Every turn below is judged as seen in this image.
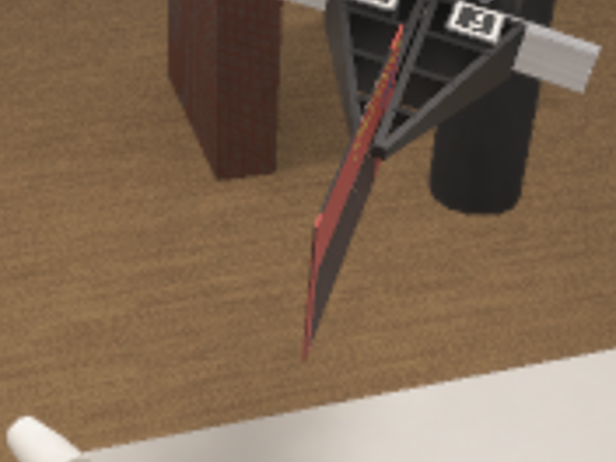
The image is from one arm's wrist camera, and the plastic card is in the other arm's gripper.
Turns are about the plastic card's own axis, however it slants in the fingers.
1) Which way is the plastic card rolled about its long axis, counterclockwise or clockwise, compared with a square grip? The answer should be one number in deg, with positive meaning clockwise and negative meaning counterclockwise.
-4
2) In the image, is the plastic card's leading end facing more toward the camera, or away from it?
Toward
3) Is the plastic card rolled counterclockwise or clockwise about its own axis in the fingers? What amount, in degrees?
Counterclockwise, 4 degrees
